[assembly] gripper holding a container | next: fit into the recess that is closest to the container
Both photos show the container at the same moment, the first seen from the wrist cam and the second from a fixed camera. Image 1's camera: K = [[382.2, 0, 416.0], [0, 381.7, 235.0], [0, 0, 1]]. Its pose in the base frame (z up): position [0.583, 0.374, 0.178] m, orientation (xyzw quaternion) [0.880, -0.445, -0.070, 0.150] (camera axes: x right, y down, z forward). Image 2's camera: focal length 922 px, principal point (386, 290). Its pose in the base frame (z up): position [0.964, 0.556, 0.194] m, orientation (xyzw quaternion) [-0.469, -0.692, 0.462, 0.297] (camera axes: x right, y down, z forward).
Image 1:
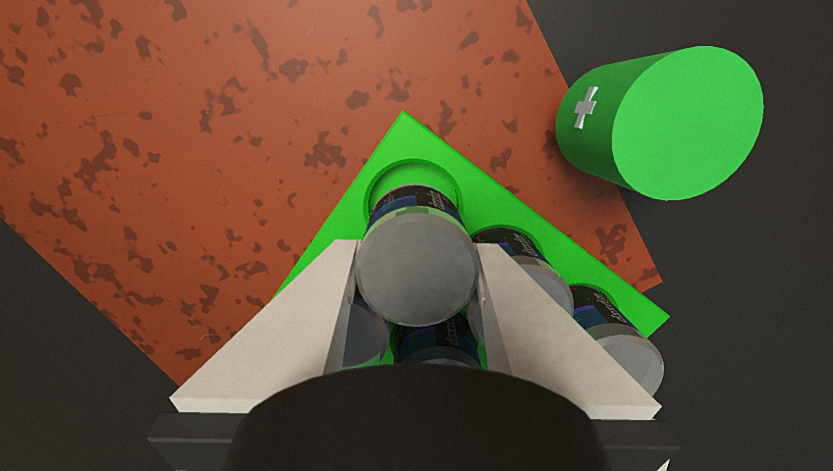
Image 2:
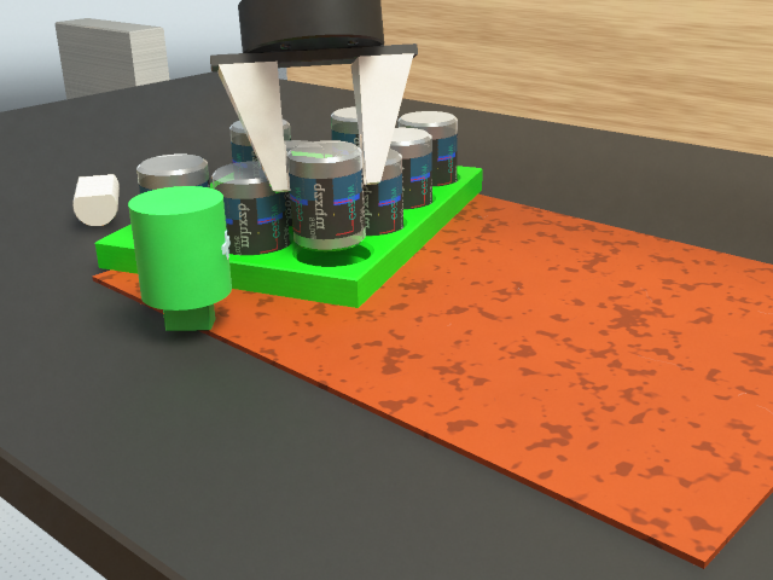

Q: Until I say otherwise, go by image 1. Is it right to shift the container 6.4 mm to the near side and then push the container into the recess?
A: Yes. It's already straight, so go ahead.
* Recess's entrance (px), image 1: (413, 209)
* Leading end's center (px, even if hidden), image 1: (414, 226)
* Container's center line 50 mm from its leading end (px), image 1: (417, 274)
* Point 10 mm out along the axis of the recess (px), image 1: (413, 215)
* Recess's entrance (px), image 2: (333, 251)
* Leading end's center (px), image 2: (330, 239)
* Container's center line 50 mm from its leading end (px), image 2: (324, 149)
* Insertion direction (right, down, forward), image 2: [0.02, 0.92, 0.40]
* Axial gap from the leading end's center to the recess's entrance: 4.5 mm
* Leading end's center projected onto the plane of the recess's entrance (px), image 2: (330, 247)
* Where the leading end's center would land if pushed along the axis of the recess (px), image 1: (414, 223)
